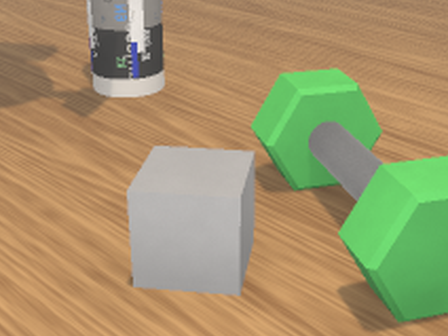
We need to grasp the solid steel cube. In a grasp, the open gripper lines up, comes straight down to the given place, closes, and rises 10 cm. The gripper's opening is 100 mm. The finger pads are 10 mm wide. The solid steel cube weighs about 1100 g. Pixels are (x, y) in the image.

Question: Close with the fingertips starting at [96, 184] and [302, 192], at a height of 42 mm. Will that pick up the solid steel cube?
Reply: Yes.
